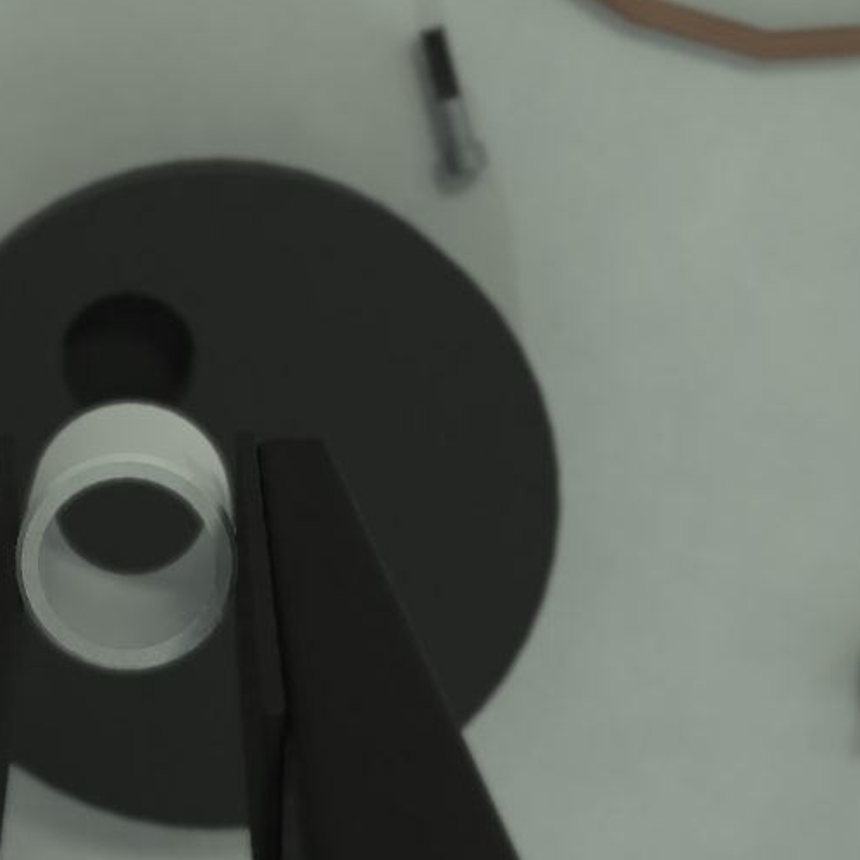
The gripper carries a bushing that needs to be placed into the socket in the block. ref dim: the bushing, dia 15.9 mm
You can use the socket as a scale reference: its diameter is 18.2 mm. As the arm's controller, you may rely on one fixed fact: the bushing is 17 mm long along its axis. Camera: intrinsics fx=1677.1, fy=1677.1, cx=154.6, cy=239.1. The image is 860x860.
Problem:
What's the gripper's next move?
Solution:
Shift the bushing 1.4 mm left and 7.5 mm down in the image. Then push it straight in.
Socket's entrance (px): (128, 359)
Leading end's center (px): (130, 499)
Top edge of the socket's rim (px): (127, 292)
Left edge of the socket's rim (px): (59, 359)
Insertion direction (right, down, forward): [0.00, -0.15, 0.99]
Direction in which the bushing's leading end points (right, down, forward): [0.00, -0.12, 0.99]
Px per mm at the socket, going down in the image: 7.4
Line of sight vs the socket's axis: 13°
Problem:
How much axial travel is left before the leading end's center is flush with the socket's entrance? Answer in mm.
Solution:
Can't tell exactly when looking along the axis: about 73 to 97 mm. A side view would settle it.
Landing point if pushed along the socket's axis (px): (138, 303)
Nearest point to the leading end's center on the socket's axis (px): (113, 588)
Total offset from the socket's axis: 7.7 mm
